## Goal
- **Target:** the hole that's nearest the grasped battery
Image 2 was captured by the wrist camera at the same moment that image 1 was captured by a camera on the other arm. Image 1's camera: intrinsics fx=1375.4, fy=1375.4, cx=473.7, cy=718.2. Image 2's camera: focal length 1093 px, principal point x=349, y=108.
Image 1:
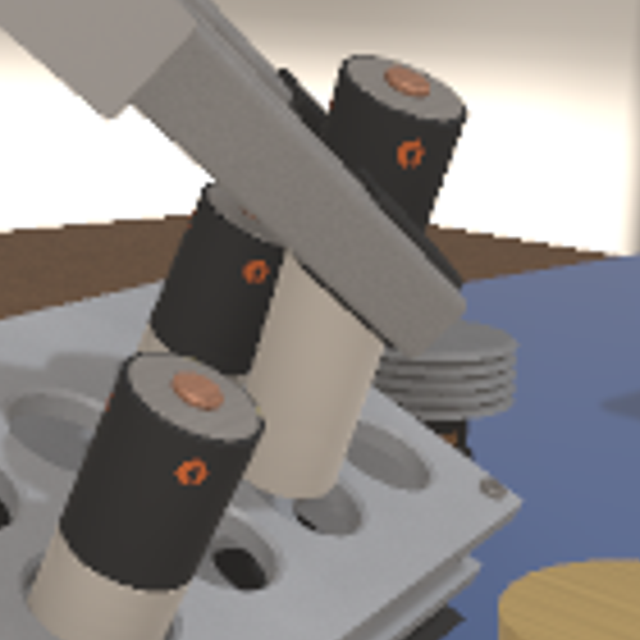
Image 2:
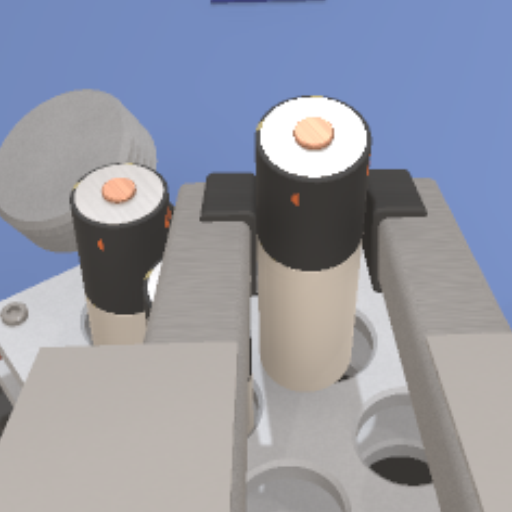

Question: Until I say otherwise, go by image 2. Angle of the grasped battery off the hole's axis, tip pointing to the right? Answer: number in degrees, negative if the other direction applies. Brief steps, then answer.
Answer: Tip at x=305, y=351
50 mm back along its center line: x=311, y=195
If it were straight, that would be at x=308, y=161
The difference has a component of 3.8 px to the right
At about 5.92 px/mm, that's 3.8 / 5.92 = 0.6 mm
Its rear end leans asin(0.6 / 50) = 1° that way, so its tip points to the left
=> -1
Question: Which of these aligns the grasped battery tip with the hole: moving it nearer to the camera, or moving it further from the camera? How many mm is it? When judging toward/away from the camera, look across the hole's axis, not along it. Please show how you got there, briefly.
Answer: Image 2: tip at x=305, y=351, hole at x=323, y=340
Image 1: tip at x=282, y=465, hole at x=308, y=491
Let g be the gap along the axis, d the offset away from image 2's camera, and s the offset to the right in image 2
s ≈ -3.5 mm
In image 2 it looks -2.3 mm out along the axis: 0.64 g + 0.77 d + 0.01 s = -2.3
In image 1 it looks -5.8 mm across the axis (right is positive): 0.82 d + 0.58 s = -5.8
Solving: g = 2.0 mm, d = -4.6 mm
=> Further, 4.6 mm
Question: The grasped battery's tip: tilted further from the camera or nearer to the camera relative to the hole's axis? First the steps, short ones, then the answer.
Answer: If it were straight, the grasped battery would be seen about 39° from end-on
It's seen about 30° from end-on
Its rear end leans 39 - 30 = 9° nearer to the camera, so its tip points further from the camera
=> Further
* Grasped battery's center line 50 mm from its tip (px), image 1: x=372, y=188
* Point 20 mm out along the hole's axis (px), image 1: x=359, y=395
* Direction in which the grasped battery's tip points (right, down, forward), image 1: [-0.35, 0.67, 0.65]
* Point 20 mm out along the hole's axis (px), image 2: x=325, y=272
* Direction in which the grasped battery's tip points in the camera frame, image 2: [-0.05, 0.68, 0.73]
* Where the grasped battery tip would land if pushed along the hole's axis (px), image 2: x=305, y=357
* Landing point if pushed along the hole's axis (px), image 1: x=277, y=474
